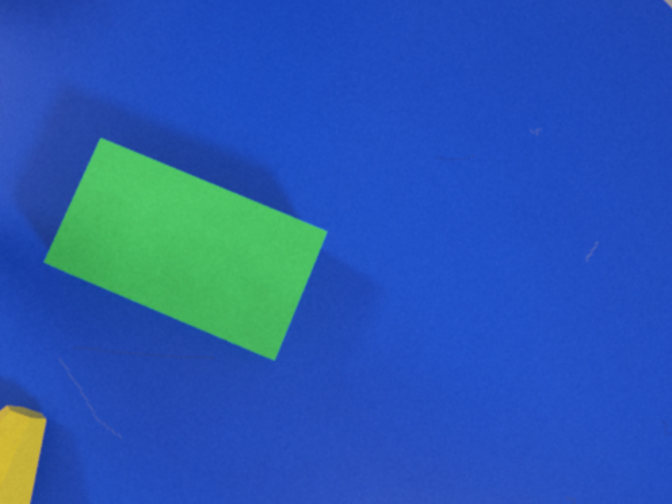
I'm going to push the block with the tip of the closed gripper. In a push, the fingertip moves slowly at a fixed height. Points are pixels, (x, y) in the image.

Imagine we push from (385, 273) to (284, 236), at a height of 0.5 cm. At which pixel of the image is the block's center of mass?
(188, 252)

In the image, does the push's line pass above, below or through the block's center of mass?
Above it

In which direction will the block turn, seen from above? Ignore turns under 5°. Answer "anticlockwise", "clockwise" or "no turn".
anticlockwise
